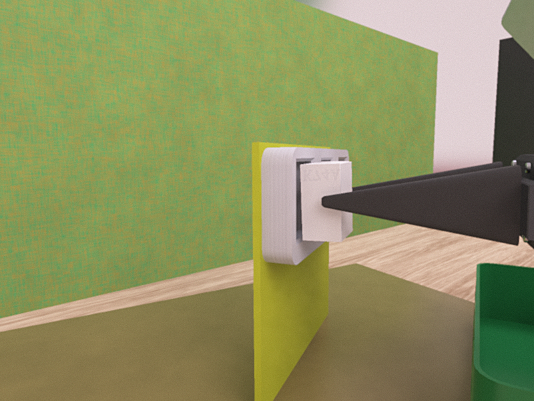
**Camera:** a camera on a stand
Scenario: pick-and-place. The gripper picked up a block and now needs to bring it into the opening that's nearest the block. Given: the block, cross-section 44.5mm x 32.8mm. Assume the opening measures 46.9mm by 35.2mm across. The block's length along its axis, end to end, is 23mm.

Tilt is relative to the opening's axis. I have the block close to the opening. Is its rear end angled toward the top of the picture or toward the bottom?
Top
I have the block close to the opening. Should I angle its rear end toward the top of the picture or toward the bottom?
Bottom
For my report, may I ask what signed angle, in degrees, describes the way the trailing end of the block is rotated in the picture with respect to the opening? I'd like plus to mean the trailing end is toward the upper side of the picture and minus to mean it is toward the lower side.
+2°
